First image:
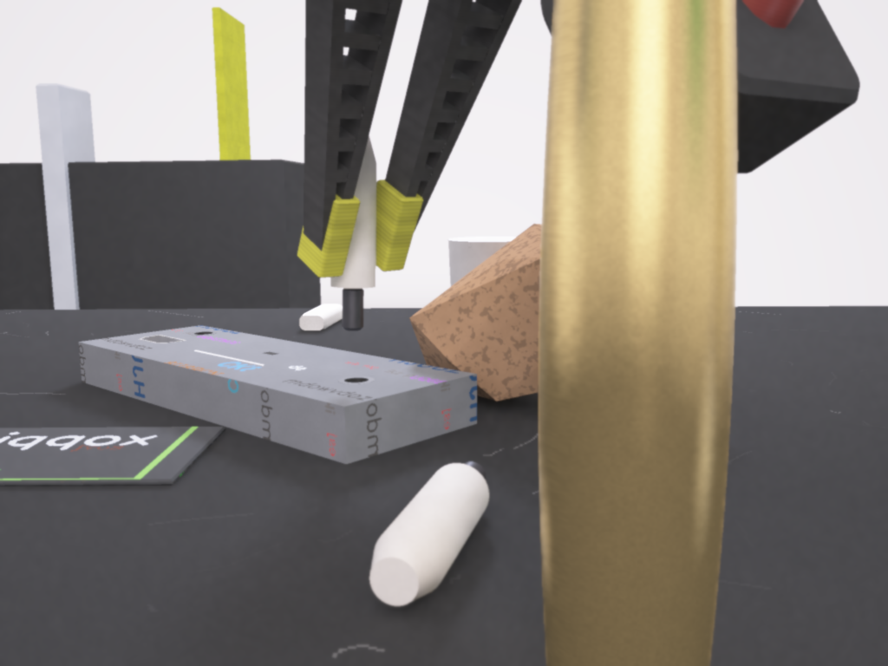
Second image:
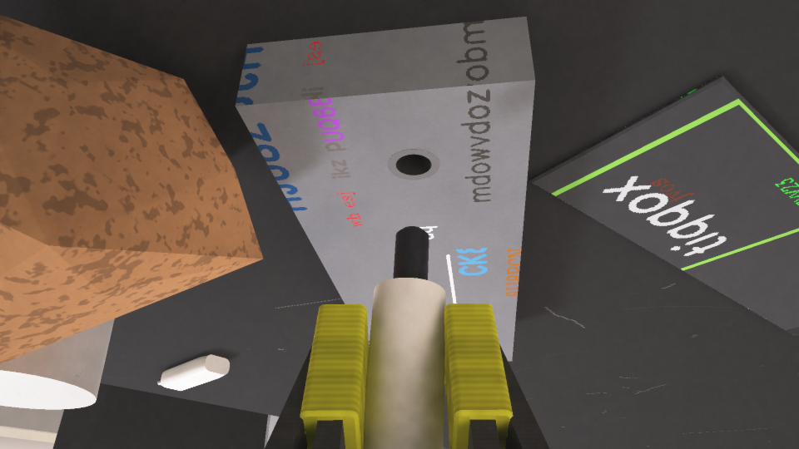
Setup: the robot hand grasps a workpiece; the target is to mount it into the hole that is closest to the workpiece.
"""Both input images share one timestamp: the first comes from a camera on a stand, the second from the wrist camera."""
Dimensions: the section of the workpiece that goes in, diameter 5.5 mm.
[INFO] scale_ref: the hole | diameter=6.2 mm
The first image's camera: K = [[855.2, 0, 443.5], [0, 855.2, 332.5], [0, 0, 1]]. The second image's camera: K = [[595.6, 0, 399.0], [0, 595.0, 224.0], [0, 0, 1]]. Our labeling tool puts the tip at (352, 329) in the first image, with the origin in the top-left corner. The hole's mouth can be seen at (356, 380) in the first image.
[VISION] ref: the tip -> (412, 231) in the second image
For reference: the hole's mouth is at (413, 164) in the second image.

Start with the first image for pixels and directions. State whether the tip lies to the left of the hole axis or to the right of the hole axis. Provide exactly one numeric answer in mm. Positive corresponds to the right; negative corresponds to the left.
-1

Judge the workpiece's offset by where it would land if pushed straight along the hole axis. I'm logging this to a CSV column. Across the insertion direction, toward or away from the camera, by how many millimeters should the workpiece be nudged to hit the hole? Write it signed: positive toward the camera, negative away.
1

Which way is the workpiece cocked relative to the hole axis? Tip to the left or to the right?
left

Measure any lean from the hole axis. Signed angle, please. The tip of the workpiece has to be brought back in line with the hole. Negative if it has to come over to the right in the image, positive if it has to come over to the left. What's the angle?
-2°

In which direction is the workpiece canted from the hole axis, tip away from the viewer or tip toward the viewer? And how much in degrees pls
toward, 1°

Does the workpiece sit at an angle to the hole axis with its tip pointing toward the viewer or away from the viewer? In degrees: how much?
toward, 1°
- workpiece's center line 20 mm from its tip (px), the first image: (353, 250)
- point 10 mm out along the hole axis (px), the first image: (355, 341)
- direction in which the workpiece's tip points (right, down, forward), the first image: [-0.02, 0.99, 0.13]
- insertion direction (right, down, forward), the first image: [0.01, 0.99, 0.16]
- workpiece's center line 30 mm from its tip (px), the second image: (403, 417)
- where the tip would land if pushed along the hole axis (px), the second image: (412, 168)
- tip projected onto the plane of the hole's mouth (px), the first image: (354, 379)

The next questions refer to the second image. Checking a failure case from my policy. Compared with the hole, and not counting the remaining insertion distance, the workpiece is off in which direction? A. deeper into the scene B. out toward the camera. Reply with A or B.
A

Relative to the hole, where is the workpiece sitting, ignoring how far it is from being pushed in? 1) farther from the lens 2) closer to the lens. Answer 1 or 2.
1

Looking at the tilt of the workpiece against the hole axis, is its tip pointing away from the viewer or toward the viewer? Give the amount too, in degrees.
0°
